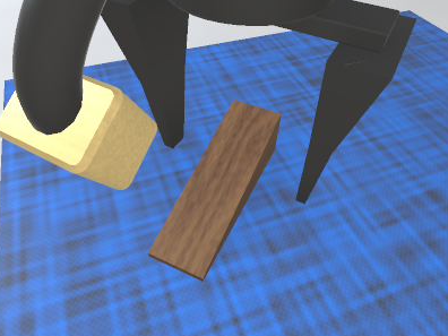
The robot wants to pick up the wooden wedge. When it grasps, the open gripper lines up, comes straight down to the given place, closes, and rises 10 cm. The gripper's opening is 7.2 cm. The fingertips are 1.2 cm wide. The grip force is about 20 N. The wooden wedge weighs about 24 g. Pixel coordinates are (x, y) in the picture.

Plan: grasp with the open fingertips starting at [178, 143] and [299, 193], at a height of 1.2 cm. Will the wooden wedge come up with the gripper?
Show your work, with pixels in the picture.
Way in: clear.
The fingers overlap it by 0.9 cm from their tips.
Width at the pads: 2.8 cm
Once gripped, the pads press on it head-on.
Weight: about 24 g
Center of mass: [230, 168], 0.1 cm horizontally from the middle of where it's gripped
The pads can hold that.
Answer: Yes
